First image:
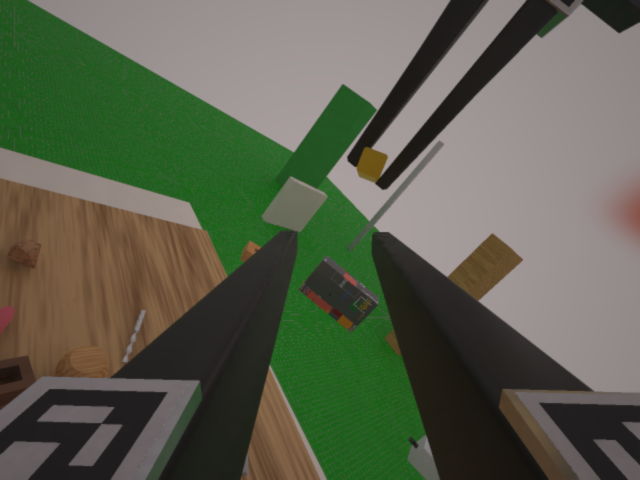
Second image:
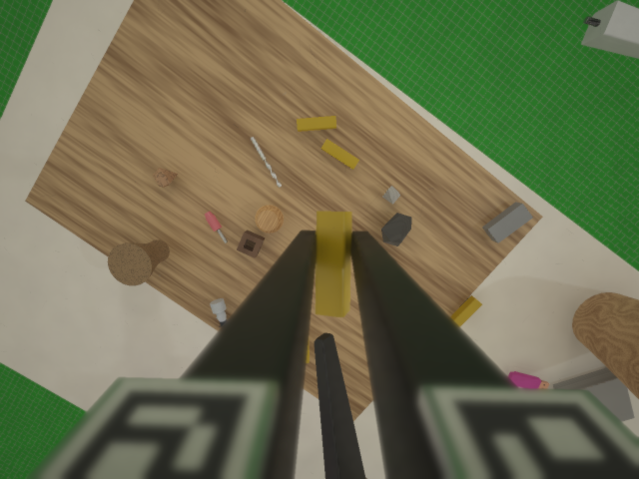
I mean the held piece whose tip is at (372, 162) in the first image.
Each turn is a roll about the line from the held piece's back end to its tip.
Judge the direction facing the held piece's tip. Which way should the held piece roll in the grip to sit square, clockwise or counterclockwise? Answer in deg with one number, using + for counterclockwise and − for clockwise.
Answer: -17.8
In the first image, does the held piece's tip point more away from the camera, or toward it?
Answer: toward
